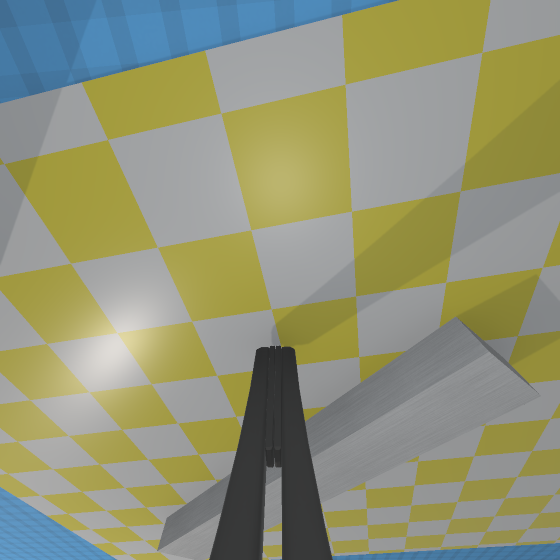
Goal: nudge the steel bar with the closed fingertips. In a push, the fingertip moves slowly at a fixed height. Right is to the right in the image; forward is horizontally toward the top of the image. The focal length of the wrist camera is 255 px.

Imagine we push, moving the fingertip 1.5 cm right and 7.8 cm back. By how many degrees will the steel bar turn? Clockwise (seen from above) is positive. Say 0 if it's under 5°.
13

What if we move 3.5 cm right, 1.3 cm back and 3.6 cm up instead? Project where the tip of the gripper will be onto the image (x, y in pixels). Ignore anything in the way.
(406, 493)

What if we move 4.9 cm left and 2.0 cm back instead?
(153, 390)
